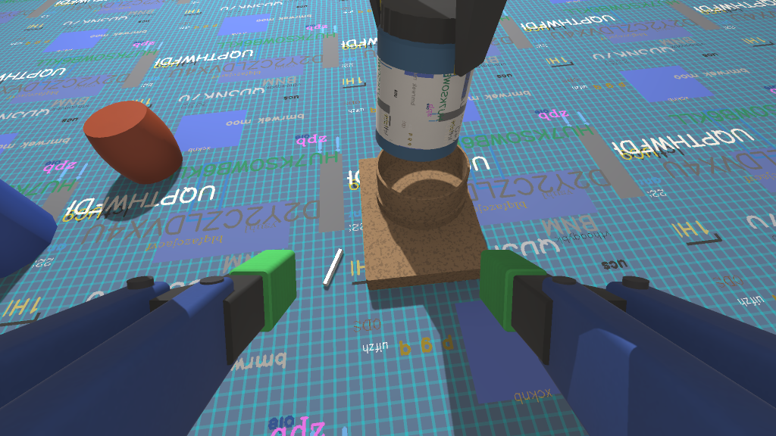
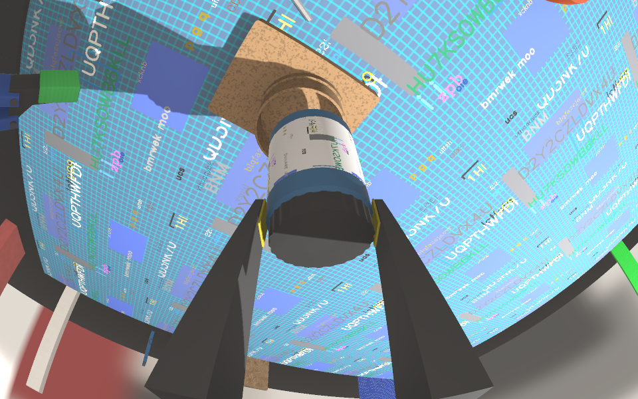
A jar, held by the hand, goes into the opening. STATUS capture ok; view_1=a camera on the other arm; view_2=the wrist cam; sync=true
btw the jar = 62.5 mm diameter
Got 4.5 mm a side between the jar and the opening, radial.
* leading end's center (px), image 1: (416, 139)
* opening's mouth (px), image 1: (422, 163)
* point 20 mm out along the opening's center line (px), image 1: (423, 144)
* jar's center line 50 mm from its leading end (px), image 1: (424, 73)
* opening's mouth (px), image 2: (300, 131)
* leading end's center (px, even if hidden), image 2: (310, 142)
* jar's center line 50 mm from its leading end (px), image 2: (316, 191)
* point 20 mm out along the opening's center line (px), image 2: (299, 143)
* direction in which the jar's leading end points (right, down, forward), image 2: [-0.09, -0.75, 0.65]
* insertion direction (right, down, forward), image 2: [-0.03, -0.64, 0.77]
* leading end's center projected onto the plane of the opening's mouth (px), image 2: (310, 131)
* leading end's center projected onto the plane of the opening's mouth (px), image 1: (415, 157)

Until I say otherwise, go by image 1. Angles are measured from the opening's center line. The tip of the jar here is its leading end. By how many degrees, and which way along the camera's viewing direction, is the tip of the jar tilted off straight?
9° toward the camera

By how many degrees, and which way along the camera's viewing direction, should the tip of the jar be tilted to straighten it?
9° away from the camera

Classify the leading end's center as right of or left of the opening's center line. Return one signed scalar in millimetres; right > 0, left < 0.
-5.8

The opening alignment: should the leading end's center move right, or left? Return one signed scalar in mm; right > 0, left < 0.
5.8

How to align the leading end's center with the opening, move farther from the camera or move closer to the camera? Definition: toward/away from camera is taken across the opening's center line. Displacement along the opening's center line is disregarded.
closer

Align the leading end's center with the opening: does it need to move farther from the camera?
no

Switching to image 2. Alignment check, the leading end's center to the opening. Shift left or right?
left

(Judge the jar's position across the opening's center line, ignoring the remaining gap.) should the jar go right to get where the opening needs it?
no

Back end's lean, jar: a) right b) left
a

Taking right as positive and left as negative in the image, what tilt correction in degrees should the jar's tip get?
4°
